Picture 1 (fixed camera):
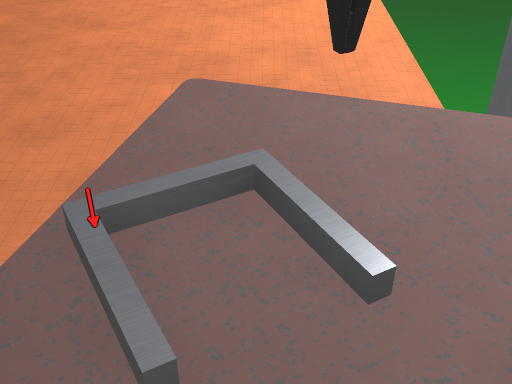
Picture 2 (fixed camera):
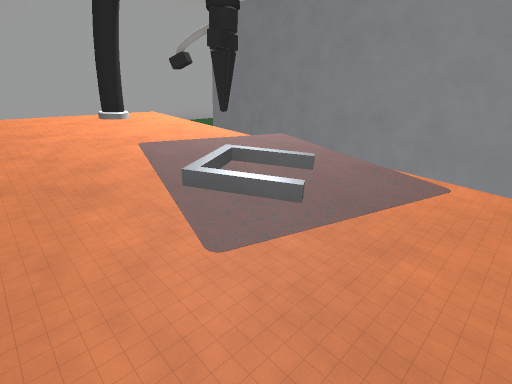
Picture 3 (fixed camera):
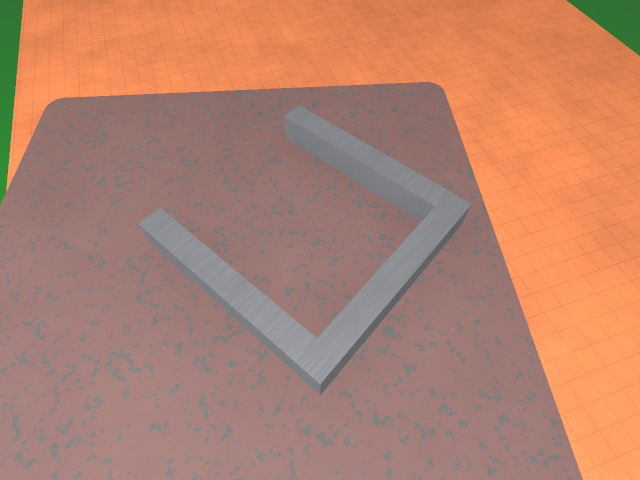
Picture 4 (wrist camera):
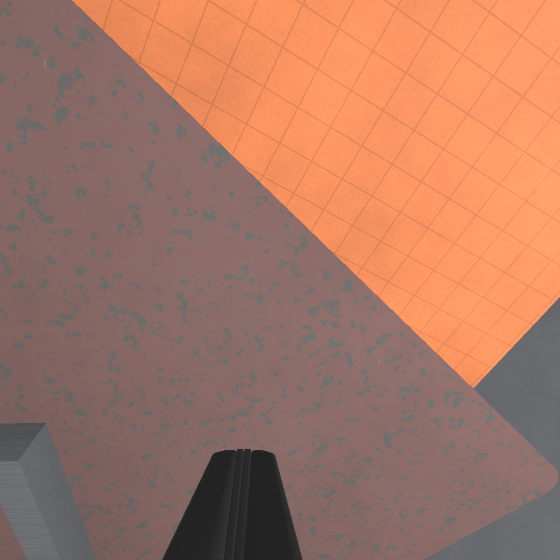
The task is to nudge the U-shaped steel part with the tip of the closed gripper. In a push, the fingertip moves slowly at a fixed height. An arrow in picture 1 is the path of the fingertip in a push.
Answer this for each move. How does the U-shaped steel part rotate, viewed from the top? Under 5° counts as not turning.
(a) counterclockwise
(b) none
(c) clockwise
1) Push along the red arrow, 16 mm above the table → a
